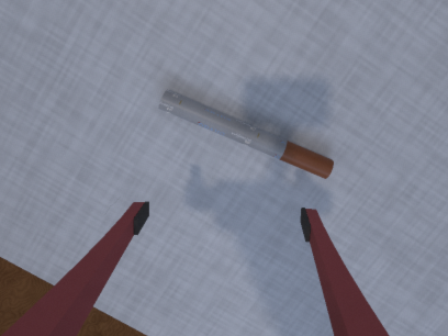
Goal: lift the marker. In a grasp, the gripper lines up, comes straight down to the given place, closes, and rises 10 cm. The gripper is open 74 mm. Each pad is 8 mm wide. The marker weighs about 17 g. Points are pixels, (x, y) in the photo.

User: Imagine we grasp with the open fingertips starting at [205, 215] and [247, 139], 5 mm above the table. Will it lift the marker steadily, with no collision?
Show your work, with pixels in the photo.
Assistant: Way in: a finger hits the marker at [246, 137].
Answer: No.
